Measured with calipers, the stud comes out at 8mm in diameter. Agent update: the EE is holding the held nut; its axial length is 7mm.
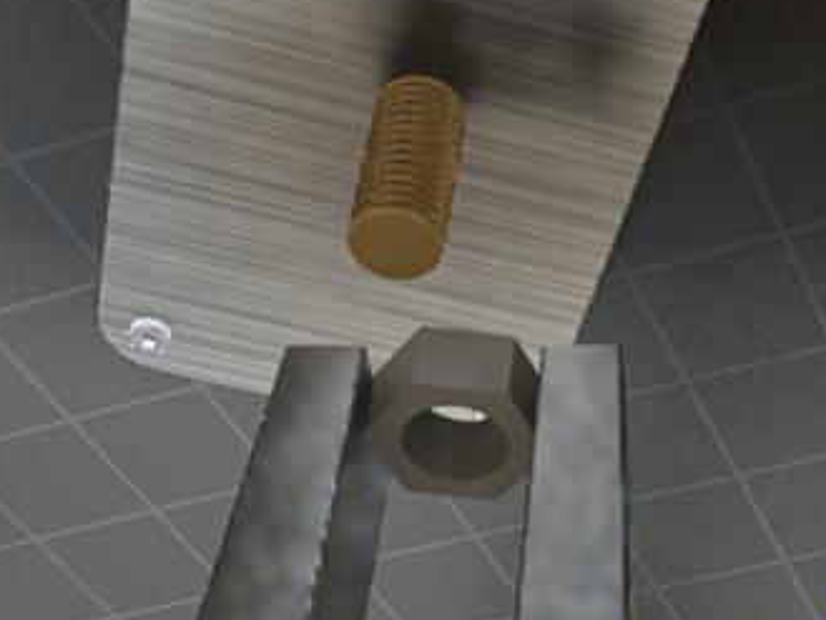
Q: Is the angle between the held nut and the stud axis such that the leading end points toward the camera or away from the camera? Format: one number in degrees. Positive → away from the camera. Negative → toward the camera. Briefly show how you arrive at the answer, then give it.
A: If it were straight, the held nut would be seen about 47° from end-on
It's seen about 46° from end-on
Its back end leans 47 - 46 = 1° toward the camera, so its leading end points away from the camera
Answer: 1
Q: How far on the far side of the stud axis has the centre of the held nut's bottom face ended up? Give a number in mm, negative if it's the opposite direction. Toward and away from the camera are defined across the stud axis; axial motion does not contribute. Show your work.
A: Leading end at (464, 383), stud at (394, 247)
Gap along the axis ≈ 5.5 mm
Pushed straight on, it lands at (471, 336)
Its miss has a component of 74.3 px away from the camera
Scale that way ≈ 8.64 px/mm
Offset = 74.3 / 8.64 = 8.6 mm
Answer: 8.6
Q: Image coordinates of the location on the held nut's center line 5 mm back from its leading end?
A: (457, 427)
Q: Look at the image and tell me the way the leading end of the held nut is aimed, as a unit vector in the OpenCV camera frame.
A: [0.00, -0.73, 0.68]
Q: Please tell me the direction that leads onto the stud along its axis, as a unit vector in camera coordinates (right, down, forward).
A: [0.01, -0.75, 0.66]
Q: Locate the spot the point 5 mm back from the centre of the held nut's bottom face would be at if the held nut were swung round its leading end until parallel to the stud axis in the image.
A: (457, 429)
